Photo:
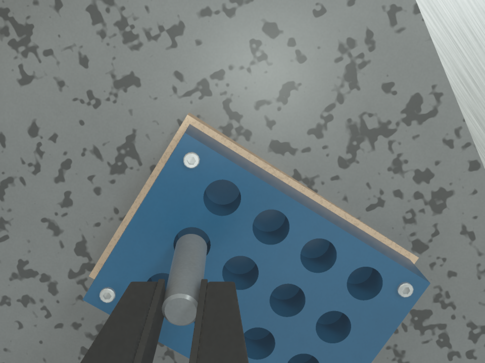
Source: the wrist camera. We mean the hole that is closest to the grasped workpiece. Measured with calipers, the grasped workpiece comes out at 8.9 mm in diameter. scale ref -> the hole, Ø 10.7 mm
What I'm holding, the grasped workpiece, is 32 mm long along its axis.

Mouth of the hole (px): [192, 244]
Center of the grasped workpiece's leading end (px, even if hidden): [191, 246]
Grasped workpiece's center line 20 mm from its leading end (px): [185, 284]
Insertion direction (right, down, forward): [-0.02, -0.22, 0.97]
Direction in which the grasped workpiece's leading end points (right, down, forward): [0.00, -0.37, 0.93]
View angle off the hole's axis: 19.5 deg
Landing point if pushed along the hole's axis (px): [192, 244]
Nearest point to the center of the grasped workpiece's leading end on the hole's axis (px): [191, 246]
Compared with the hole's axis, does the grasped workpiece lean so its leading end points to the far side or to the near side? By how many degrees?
8.9 deg to the near side
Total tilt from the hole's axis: 9.0 deg
